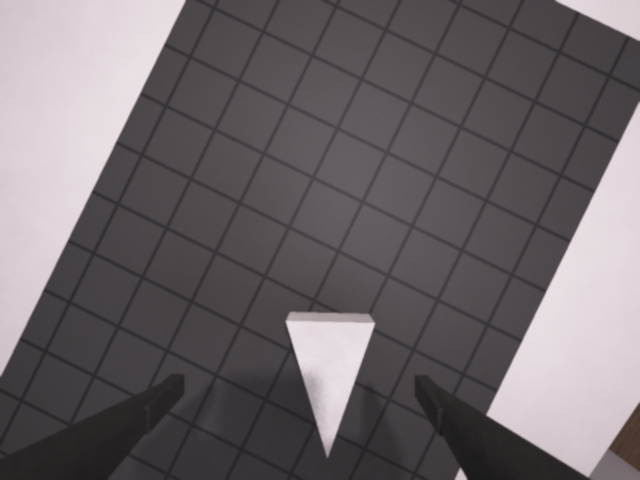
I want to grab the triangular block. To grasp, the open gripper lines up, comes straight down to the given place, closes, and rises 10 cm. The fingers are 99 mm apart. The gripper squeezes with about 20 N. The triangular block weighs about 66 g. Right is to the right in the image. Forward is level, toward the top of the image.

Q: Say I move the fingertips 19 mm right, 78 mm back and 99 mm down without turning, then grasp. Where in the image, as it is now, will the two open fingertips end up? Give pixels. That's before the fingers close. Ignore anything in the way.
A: (269, 422) and (397, 422)

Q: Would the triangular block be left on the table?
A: No.

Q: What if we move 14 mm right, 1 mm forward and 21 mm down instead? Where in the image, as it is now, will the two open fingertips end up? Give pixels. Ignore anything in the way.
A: (231, 361) and (428, 362)

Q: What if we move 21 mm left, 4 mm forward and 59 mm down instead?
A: (196, 331) and (352, 332)

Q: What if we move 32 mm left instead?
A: (111, 384) and (339, 385)

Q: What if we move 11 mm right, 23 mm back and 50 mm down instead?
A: (241, 382) and (405, 382)

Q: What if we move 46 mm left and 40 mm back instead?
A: (79, 476) and (308, 477)

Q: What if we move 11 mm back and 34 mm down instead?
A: (213, 373) and (394, 374)

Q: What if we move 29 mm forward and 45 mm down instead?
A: (221, 296) and (389, 297)
